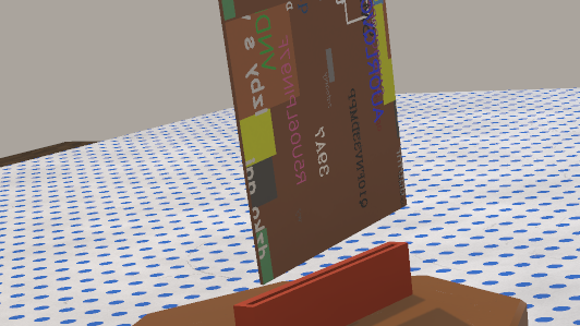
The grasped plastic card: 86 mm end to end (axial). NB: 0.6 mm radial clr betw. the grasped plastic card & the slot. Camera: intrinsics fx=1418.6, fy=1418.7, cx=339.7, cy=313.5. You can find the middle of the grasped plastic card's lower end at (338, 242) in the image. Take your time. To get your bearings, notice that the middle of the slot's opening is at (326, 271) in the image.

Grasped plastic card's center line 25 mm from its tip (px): (324, 132)
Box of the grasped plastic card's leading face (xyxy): [264, 207, 403, 283]
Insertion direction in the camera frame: [0.10, 0.96, 0.26]
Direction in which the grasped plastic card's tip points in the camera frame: [0.12, 0.92, 0.36]
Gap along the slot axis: 7 mm
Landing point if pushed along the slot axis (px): (341, 272)
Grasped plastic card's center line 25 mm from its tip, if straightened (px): (326, 130)
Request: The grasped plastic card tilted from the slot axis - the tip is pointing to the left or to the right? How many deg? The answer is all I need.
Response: 1 degree right
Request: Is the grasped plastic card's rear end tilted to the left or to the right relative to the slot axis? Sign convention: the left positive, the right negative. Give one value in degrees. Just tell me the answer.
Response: 1
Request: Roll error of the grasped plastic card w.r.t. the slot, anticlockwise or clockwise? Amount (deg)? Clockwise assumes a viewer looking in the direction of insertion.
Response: 1 degree clockwise
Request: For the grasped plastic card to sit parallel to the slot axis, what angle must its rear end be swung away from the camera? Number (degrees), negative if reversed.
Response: 6
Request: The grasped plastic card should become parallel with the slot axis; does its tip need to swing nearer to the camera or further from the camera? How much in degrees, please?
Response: 6 degrees nearer
